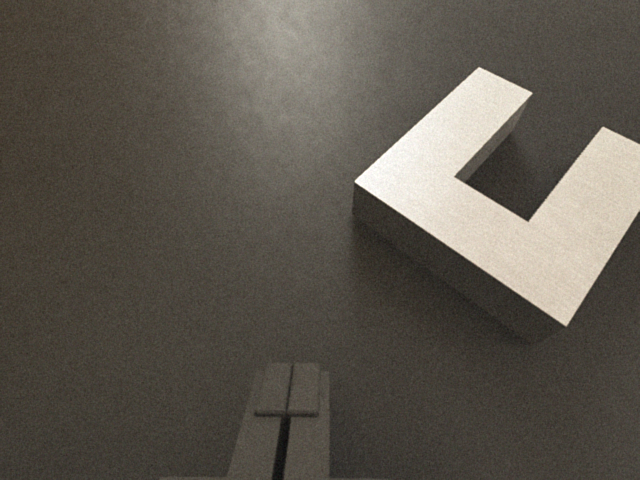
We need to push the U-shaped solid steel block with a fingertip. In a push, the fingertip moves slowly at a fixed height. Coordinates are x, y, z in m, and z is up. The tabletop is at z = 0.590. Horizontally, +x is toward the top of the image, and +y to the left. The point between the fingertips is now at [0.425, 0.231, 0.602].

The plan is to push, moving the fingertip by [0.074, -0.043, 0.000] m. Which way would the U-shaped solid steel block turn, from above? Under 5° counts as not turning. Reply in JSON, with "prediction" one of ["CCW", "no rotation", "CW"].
{"prediction": "CW"}

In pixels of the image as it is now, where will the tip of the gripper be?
[416, 177]

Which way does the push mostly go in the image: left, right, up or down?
up

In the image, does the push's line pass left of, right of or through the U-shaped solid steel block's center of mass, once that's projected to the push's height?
Left of it

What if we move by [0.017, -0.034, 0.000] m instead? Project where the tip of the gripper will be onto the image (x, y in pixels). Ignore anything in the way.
[408, 328]
